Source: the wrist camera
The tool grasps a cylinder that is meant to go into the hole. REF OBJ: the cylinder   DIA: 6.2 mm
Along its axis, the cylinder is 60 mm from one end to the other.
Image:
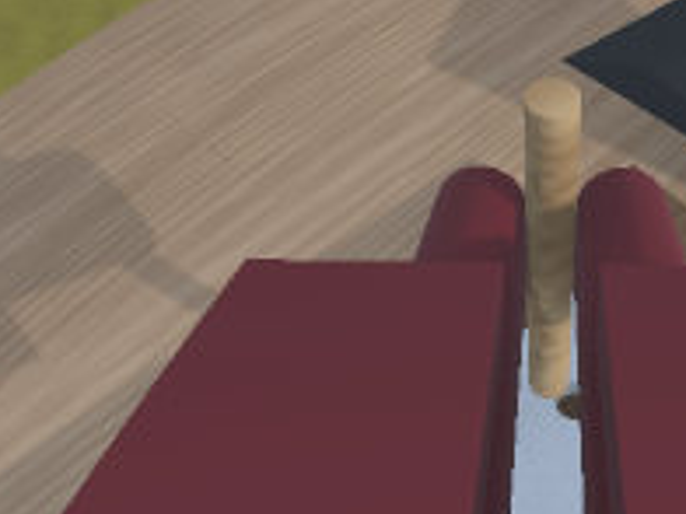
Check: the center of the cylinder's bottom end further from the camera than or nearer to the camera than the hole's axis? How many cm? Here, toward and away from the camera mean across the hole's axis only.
Further, 0.02 cm
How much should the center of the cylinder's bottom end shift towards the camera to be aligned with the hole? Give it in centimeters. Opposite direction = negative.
0.02
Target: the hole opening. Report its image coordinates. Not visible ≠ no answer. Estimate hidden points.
[577, 400]
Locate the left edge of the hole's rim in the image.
[555, 399]
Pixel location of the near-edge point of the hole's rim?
[576, 420]
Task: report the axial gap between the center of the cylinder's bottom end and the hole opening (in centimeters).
0.55 cm
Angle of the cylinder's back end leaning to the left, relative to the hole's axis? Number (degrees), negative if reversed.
0
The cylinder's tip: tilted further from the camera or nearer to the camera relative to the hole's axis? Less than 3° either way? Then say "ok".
ok
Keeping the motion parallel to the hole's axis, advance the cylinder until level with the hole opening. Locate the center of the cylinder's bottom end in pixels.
[548, 398]
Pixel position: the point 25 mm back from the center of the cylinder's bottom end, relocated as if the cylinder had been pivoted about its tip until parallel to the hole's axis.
[550, 287]
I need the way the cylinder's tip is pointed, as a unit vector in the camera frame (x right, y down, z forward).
[0.00, 0.60, 0.80]
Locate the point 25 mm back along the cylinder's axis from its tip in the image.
[550, 287]
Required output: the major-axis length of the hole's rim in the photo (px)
45 px
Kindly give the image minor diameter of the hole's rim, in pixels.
39 px
